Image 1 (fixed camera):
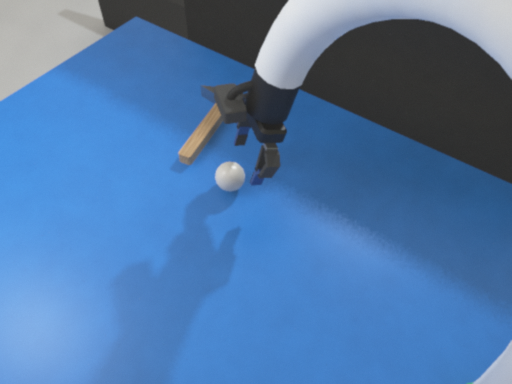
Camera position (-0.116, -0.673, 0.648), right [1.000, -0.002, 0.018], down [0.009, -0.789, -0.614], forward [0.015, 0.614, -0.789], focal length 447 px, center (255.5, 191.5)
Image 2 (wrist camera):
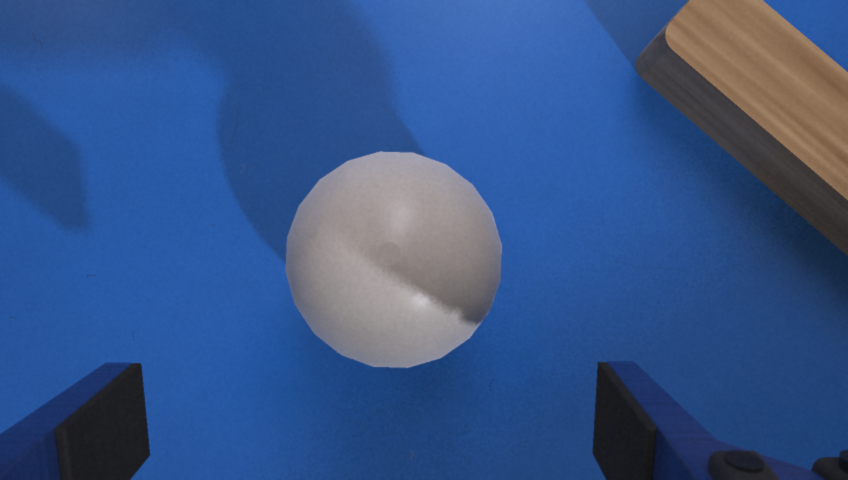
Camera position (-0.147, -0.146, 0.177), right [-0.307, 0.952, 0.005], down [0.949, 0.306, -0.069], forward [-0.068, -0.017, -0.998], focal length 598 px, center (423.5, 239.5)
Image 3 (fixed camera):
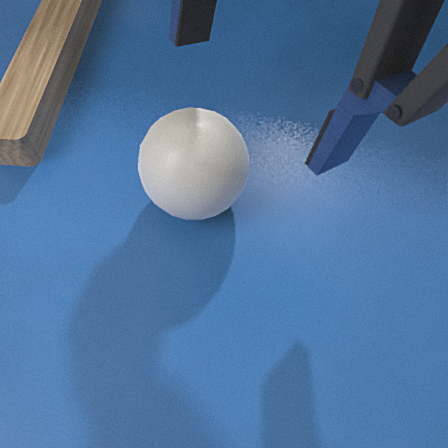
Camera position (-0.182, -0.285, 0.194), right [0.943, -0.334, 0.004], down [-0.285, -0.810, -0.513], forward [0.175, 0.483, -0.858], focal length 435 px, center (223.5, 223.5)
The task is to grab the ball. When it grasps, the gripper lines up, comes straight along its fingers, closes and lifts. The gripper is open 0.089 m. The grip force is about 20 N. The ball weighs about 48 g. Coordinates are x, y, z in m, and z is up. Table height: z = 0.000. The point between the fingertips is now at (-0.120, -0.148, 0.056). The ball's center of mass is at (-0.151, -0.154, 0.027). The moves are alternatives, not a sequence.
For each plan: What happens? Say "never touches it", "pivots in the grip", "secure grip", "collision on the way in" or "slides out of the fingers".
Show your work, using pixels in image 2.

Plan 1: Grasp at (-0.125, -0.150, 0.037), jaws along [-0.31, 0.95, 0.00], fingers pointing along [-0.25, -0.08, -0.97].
Open fingertips: (184, 370) and (570, 369)
Their height above the table: 0.037 m
Way in: clear.
The fingers overlap it by 0.006 m from their tips.
They meet a corner or a slope.
That's too steep for friction to hold.
Answer: slides out of the fingers

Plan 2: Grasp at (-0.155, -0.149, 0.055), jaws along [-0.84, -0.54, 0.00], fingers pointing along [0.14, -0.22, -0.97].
Open fingertips: (367, 35) and (479, 457)
Their height above the table: 0.055 m
Way in: clear.
Between the pads: nothing. They close 0.003 m short of it.
Answer: never touches it

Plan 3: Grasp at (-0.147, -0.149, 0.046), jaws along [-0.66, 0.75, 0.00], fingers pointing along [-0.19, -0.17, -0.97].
Open fingertips: (218, 361) and (593, 196)
Their height above the table: 0.046 m
Way in: clear.
The fingers overlap it by 0.006 m from their tips.
They meet a corner or a slope.
That's too steep for friction to hold.
Answer: slides out of the fingers
